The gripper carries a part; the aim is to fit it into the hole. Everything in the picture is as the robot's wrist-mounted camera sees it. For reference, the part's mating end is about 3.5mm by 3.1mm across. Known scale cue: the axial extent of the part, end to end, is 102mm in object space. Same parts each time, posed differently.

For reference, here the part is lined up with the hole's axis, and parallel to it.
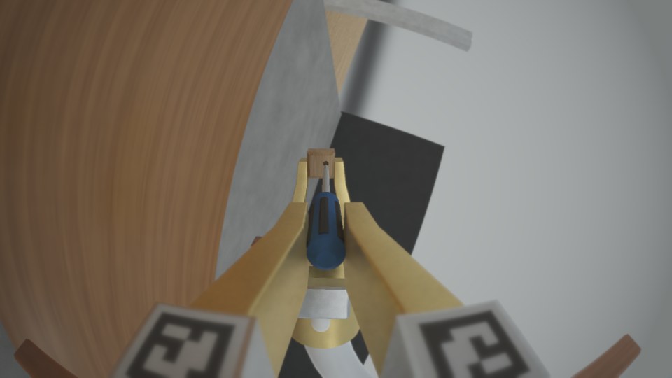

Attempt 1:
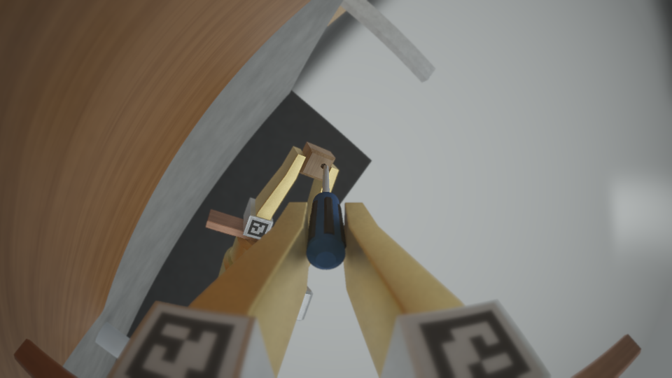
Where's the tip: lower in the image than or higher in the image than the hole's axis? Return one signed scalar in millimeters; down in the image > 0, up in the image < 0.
-1.0

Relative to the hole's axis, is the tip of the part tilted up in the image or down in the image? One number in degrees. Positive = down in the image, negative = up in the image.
8
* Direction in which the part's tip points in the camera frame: [-0.04, -0.33, 0.94]

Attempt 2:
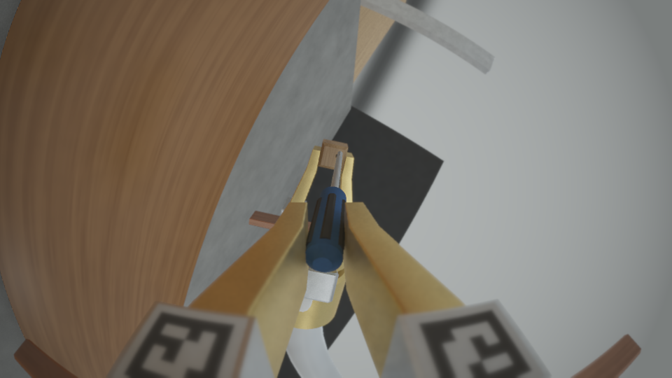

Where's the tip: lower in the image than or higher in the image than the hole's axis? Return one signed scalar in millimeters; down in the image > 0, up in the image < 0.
-7.7

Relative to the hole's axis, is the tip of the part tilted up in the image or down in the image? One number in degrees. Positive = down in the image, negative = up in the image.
-4
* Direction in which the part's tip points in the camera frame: [0.06, -0.43, 0.90]

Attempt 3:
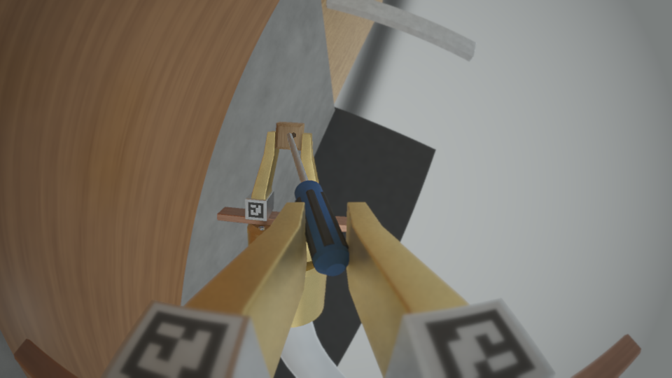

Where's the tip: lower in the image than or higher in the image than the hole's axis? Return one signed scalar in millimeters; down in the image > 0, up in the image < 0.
-2.9

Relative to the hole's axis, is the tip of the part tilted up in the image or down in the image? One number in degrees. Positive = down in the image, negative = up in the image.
-15
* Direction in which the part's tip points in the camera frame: [-0.28, -0.55, 0.79]

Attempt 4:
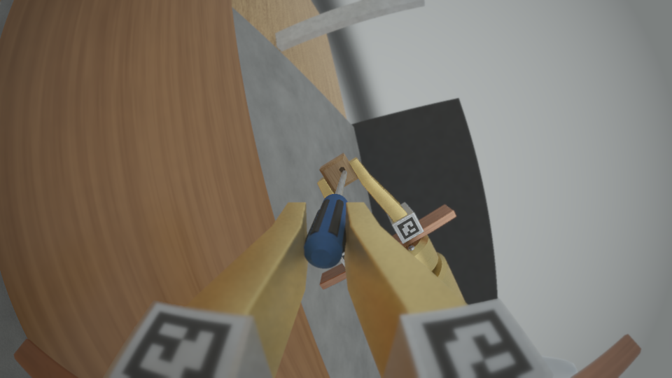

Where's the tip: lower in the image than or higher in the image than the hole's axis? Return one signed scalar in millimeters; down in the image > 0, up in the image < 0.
1.7

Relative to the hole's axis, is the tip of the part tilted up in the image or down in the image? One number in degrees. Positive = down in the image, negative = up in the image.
-3
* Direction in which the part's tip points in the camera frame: [0.09, -0.29, 0.95]

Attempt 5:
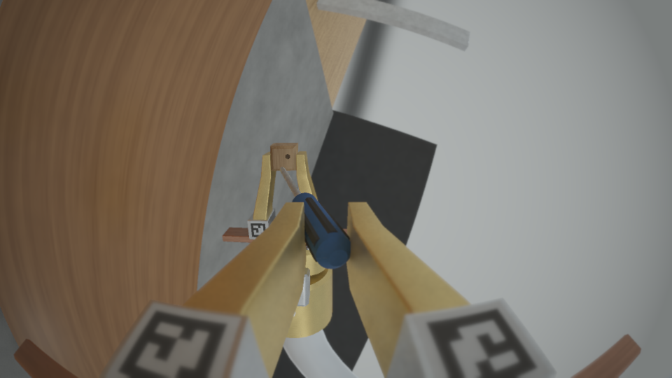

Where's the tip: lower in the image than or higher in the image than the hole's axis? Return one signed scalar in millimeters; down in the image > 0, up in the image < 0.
3.3
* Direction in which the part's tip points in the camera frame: [-0.34, -0.31, 0.89]

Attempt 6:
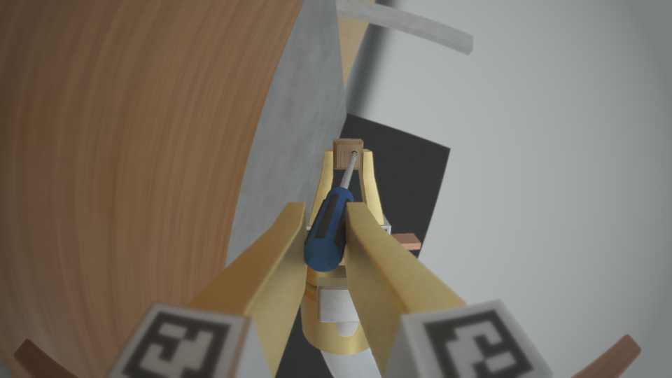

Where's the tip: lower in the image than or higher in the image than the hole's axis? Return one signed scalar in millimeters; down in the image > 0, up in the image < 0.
0.1

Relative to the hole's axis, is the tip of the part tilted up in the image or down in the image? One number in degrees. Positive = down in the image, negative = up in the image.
-7
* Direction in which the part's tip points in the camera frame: [0.16, -0.42, 0.89]

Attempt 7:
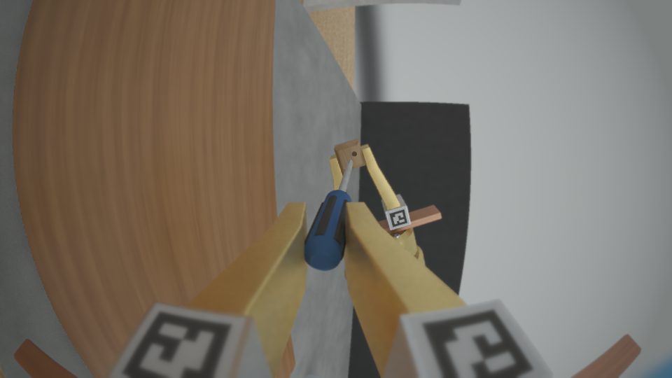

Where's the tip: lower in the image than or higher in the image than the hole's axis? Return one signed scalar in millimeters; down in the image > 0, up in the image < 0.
0.8

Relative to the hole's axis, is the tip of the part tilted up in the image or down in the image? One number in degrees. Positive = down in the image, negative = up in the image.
-1
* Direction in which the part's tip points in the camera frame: [0.13, -0.36, 0.92]
